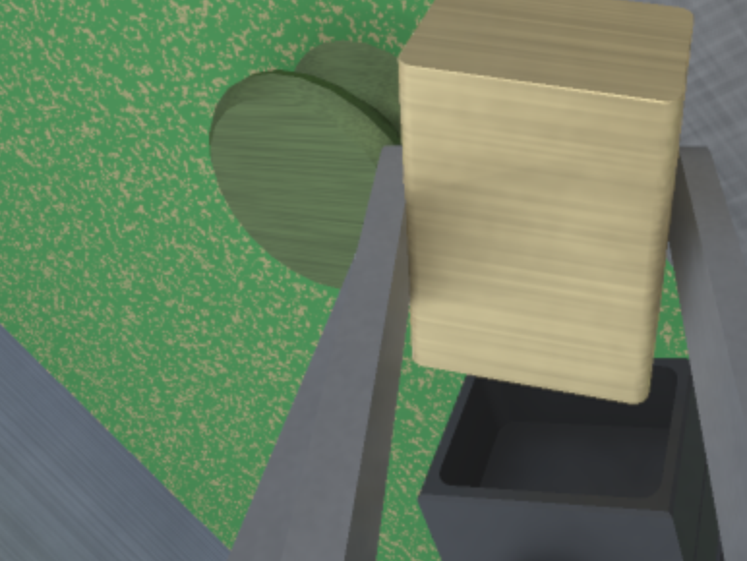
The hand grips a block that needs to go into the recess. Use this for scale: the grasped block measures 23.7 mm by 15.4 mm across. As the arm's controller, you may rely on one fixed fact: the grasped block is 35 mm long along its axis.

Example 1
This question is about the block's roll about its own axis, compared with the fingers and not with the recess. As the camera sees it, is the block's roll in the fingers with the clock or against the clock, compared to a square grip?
with the clock
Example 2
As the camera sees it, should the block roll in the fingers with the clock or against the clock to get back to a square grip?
against the clock
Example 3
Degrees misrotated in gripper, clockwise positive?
+13°
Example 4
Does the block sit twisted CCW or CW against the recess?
It sits twisted 3° CCW.
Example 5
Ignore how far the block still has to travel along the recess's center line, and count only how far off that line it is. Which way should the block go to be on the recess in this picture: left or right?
left
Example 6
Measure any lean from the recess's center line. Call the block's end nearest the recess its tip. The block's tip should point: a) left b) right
b
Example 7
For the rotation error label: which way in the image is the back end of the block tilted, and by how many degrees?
Right, 13°
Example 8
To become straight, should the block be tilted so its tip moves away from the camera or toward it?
It should be tilted so its tip moves toward the camera.
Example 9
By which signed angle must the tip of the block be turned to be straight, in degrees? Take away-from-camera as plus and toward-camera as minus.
-7°
